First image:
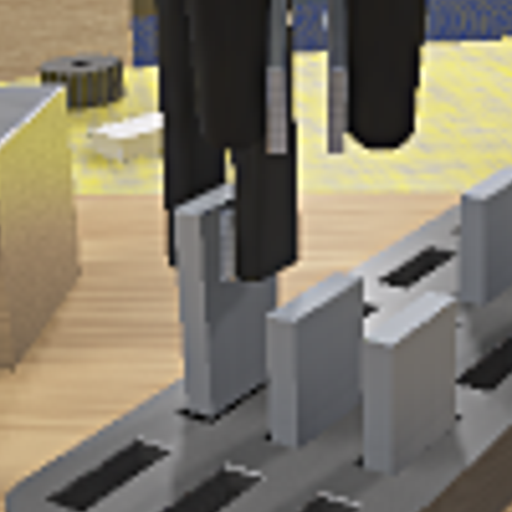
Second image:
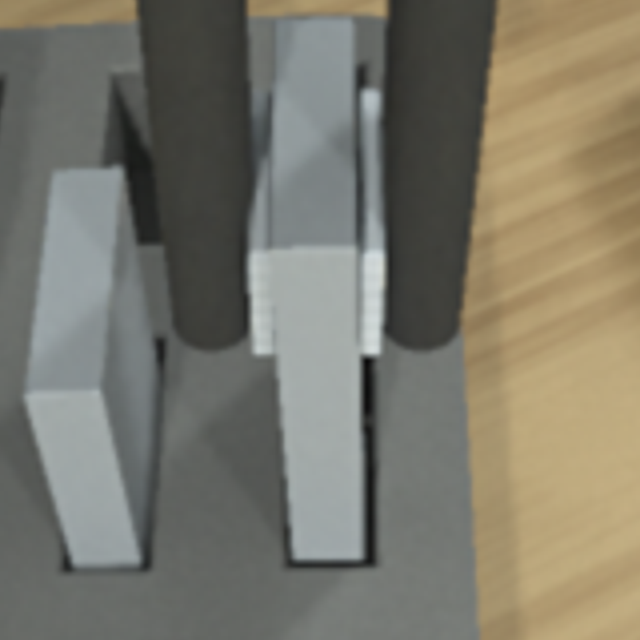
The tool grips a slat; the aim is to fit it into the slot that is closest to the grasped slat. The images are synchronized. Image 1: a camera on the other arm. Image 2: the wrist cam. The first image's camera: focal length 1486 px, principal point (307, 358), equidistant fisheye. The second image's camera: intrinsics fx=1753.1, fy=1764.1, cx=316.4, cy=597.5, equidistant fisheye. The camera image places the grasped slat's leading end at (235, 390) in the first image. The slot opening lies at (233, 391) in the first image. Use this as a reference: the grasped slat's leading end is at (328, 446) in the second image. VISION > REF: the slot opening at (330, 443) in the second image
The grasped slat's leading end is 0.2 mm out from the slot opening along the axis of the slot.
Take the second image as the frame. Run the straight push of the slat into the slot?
Yes. It's lined up and straight, so slide it straight in.
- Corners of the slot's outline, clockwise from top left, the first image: (177, 413), (253, 362), (286, 371), (210, 422)
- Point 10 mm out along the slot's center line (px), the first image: (230, 351)
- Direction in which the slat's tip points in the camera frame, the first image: [0.03, 0.91, 0.42]
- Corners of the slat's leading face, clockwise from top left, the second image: (295, 343), (359, 342), (362, 559), (293, 560)
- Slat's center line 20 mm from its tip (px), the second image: (322, 326)
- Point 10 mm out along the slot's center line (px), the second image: (327, 385)
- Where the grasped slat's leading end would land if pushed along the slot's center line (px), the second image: (328, 447)
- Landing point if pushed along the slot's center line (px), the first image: (235, 390)

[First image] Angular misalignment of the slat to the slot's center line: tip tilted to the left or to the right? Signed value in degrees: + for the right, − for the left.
0
